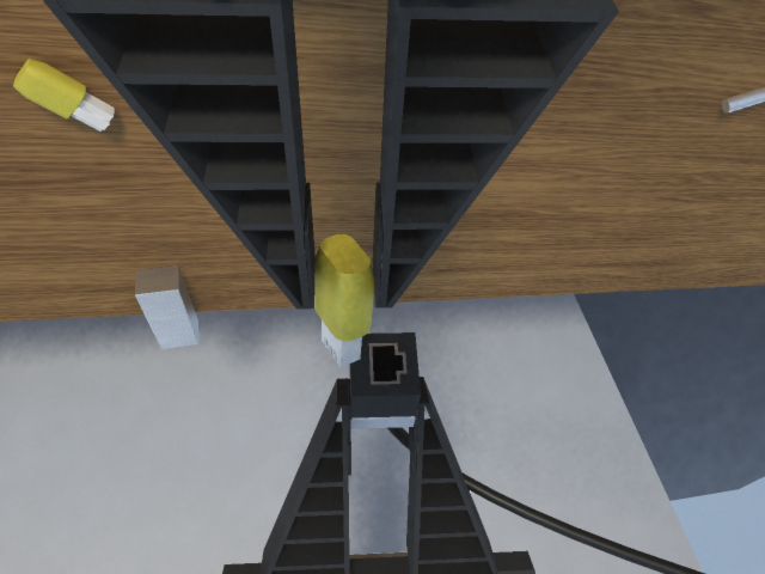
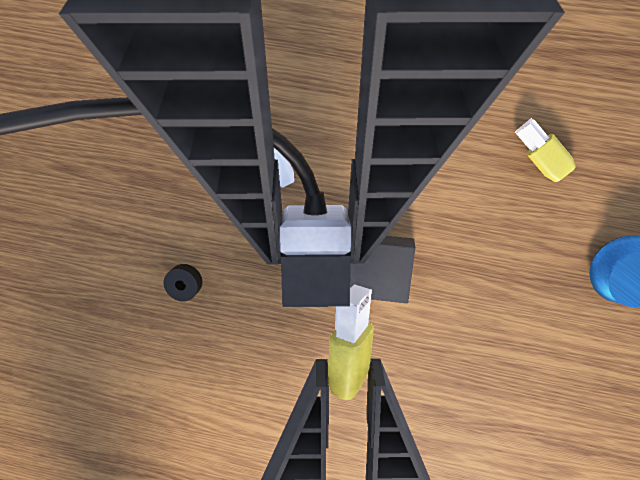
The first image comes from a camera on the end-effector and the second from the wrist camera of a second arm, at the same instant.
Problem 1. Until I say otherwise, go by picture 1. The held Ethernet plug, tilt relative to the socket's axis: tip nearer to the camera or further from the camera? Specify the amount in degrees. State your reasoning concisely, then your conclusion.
If it were straight, the held Ethernet plug would be seen about 29° from end-on
It's seen about 38° from end-on
Its back end leans 38 - 29 = 9° further from the camera, so its tip points nearer to the camera
Answer: 9° nearer
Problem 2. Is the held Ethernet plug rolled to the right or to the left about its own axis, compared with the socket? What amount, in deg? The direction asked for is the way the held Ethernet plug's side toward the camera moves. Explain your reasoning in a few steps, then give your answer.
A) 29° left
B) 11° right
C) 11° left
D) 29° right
Across its tip, its midline runs from (327,355) to (353,344)
Matched to the socket, that would run from (325,349) to (355,350)
So it's rolled about 29° to the right
Answer: D
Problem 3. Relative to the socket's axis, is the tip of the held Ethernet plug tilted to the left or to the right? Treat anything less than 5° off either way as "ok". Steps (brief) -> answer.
Tip at (340,350)
30 mm back along its center line: (343,279)
If it were straight, that would be at (339,293)
The difference has a component of 4.0 px to the right
At about 3.9 px/mm, that's 4.0 / 3.9 = 1.0 mm
Its back end leans asin(1.0 / 30) = 2° that way, so its tip points to the left
Answer: ok
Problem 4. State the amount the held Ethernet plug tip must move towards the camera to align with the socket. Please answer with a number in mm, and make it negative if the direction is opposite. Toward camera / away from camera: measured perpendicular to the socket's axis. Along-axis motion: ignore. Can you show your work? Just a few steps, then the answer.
Picture 1: tip at (340,350), socket at (384,363)
Picture 2: tip at (355,294), socket at (316,292)
Let g be the gap along the axis, d the offset away from picture 1's camera, and s the offset to the right in picture 1
s ≈ -13.1 mm
In picture 1 it looks 2.6 mm out along the axis: 0.46 g + 0.88 d + 0.07 s = 2.6
In picture 2 it looks 0.7 mm out along the axis: 0.91 g - 0.4 d + 0.02 s = 0.7
Solving: g = 2.3 mm, d = 2.8 mm
Answer: +2.8
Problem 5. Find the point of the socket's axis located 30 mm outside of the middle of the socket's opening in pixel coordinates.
(389,308)
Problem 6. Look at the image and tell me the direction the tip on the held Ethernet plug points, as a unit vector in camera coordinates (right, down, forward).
[-0.08, 0.68, 0.73]
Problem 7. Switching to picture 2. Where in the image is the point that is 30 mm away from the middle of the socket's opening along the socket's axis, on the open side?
(316,374)
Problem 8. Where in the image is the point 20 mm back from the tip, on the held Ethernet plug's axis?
(351,343)
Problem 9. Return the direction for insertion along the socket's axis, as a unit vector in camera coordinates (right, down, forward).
[0.00, -0.95, -0.31]
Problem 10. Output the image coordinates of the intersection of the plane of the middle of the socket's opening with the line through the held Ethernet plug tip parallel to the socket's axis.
(355,287)
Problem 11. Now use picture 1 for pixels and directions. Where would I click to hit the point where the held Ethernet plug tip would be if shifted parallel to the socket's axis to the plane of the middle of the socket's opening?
(340,353)
